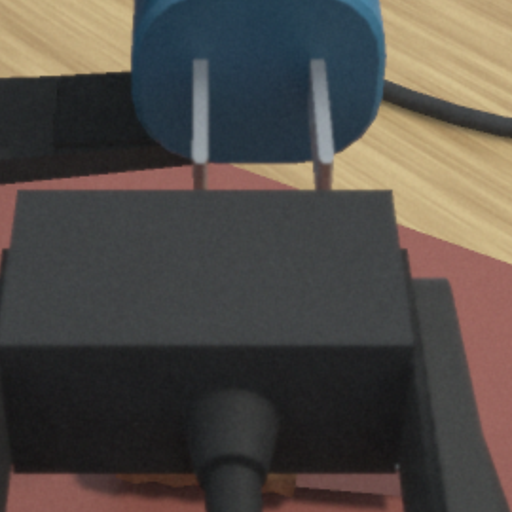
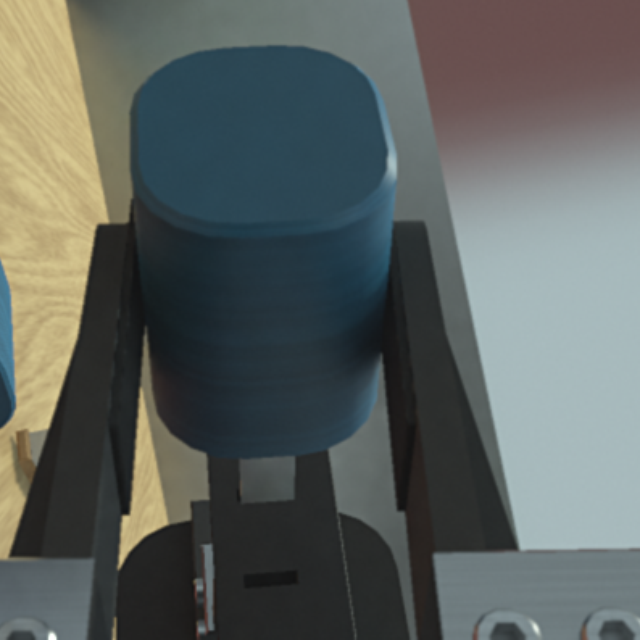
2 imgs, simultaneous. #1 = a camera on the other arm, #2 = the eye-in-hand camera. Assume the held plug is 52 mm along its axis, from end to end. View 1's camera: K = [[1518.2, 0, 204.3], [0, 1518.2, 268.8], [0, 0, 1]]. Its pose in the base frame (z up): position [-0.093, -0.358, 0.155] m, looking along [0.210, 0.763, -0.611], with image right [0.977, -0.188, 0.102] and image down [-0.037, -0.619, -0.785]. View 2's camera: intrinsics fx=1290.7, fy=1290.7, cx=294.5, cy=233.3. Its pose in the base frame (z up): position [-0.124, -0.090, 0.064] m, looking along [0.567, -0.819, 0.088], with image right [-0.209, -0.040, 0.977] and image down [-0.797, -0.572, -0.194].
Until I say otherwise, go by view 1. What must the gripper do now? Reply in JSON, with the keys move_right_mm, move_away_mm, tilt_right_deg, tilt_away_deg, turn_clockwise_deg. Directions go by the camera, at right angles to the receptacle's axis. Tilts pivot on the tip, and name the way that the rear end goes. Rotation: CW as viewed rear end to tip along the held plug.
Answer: {"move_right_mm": -3.6, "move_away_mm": -0.3, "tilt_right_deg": 0, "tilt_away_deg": 0, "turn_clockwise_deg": 0}

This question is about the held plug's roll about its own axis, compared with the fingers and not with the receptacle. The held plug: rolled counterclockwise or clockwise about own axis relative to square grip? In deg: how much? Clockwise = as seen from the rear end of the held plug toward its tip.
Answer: counterclockwise, 4°
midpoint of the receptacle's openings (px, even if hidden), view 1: (228, 264)
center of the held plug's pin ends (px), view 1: (262, 184)
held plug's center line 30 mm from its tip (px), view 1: (255, 17)
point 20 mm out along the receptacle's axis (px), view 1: (226, 135)
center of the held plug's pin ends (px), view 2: (262, 454)
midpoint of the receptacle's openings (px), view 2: (266, 535)
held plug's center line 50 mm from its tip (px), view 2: (260, 142)
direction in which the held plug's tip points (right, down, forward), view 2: [-0.01, 0.72, 0.69]
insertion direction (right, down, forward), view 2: [-0.01, 0.72, 0.69]
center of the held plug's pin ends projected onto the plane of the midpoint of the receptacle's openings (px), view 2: (263, 511)
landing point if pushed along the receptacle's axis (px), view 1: (266, 265)

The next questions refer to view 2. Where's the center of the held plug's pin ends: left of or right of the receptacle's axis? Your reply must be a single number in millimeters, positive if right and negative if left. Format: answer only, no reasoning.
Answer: -0.4

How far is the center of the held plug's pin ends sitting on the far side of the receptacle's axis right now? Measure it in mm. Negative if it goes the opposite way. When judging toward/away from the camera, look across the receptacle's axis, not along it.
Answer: 3.6

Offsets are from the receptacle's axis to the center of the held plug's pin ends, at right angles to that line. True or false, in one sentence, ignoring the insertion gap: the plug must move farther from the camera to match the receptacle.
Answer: False, it must not move farther from the camera.
